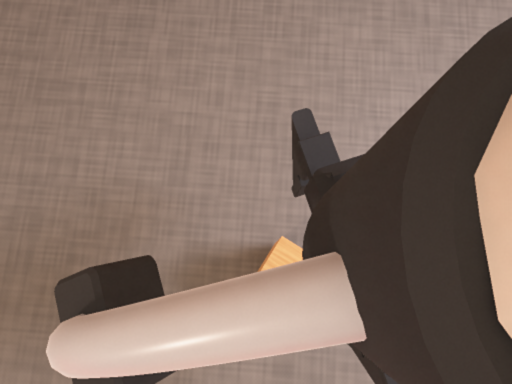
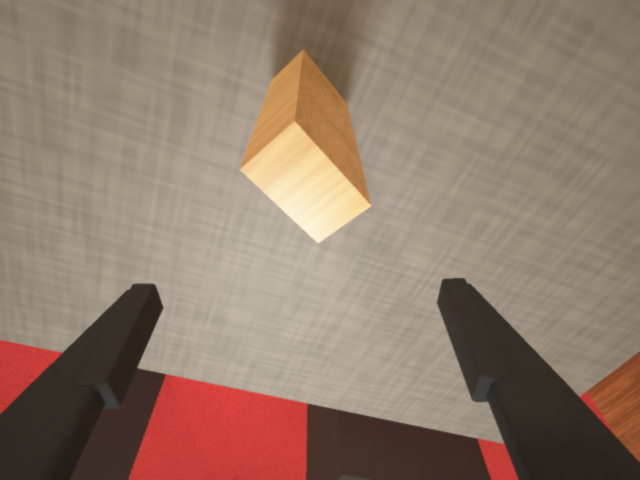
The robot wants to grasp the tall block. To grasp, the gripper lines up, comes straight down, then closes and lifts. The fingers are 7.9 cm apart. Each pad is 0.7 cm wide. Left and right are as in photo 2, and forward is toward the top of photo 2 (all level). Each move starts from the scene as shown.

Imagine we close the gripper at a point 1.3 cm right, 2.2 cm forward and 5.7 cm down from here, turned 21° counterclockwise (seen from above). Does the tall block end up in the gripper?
Yes

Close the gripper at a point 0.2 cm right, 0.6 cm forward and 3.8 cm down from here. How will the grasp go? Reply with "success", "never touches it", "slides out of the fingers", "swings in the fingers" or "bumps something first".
slides out of the fingers

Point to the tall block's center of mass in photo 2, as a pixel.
(309, 127)

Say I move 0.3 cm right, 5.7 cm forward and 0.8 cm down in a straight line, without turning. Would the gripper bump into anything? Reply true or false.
false

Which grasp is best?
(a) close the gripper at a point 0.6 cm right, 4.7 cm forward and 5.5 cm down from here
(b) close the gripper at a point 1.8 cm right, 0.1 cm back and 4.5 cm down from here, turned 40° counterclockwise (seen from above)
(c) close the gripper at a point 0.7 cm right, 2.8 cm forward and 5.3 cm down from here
(c)

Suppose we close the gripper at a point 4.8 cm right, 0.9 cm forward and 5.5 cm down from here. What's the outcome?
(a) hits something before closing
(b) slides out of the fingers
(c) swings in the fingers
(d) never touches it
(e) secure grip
a

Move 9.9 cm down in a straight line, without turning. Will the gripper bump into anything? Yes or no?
Yes

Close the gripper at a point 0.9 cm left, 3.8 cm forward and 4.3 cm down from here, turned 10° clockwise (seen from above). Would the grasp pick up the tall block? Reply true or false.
false

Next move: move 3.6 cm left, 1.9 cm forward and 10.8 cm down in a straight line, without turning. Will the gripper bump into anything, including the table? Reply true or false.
true

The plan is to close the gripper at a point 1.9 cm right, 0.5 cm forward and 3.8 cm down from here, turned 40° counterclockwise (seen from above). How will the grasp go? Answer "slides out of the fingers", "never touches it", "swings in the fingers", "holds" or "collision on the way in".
never touches it
